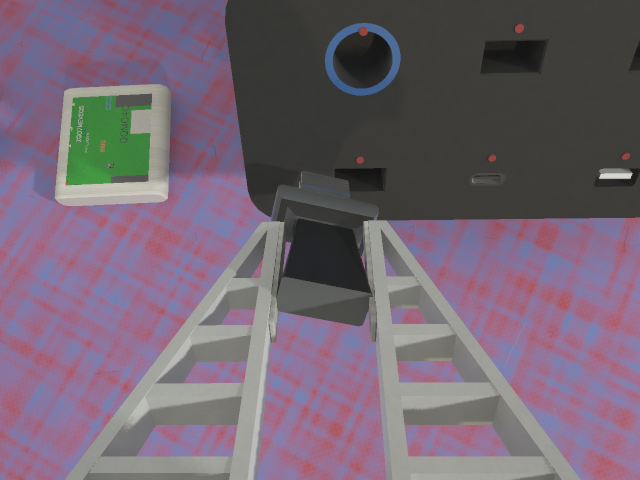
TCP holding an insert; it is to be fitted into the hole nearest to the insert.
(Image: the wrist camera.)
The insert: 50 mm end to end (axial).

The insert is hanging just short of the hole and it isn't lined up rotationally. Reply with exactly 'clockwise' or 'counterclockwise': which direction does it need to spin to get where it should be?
counterclockwise
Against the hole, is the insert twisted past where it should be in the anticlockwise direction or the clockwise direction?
clockwise
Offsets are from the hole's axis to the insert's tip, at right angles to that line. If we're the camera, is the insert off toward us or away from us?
toward us
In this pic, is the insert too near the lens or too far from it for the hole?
Too near
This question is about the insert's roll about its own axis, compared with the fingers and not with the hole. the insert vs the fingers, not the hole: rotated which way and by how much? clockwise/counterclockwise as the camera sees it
clockwise, 14.6°
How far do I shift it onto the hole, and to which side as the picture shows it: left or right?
10 mm to the right
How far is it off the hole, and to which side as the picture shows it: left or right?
10 mm to the left
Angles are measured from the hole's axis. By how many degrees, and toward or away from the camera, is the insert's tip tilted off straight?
10.3 degrees, away from the camera.
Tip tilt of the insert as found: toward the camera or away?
As found, the tip is tilted 10.3° away from the camera.
